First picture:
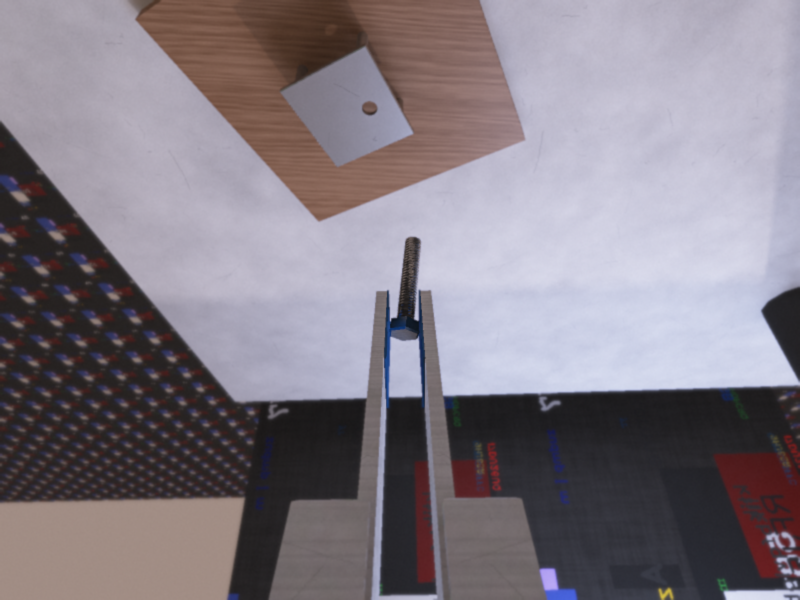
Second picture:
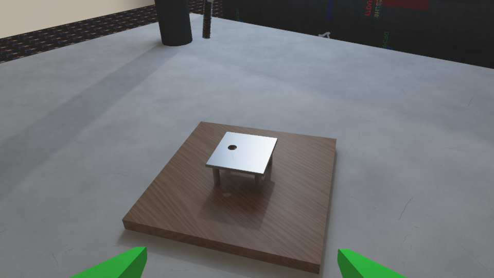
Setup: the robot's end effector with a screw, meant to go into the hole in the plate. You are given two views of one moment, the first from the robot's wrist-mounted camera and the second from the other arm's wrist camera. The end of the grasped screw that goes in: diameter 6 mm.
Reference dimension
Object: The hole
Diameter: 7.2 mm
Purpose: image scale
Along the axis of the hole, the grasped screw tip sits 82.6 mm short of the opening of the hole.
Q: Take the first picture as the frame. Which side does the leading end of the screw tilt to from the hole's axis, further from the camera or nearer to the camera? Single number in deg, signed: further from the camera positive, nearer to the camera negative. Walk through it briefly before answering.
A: If it were straight, the screw would be seen about 47° from end-on
It's seen about 54° from end-on
Its back end leans 54 - 47 = 7° further from the camera, so its leading end points nearer to the camera
Final answer: -7
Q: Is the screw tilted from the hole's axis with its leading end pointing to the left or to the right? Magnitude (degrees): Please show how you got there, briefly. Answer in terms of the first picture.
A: Leading end at (413, 240)
30 mm back along its center line: (405, 316)
If it were straight, that would be at (415, 310)
The difference has a component of 9.4 px to the left
At about 3.11 px/mm, that's 9.4 / 3.11 = 3.0 mm
Its back end leans asin(3.0 / 30) = 6° that way, so its leading end points to the right
Final answer: 6° right
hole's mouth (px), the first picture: (369, 108)
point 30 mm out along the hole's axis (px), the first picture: (367, 149)
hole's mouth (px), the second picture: (232, 147)
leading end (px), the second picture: (206, 37)
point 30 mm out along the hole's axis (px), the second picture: (230, 113)
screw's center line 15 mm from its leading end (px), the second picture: (207, 14)
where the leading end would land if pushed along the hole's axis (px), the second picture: (216, 139)
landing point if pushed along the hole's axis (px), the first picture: (409, 106)
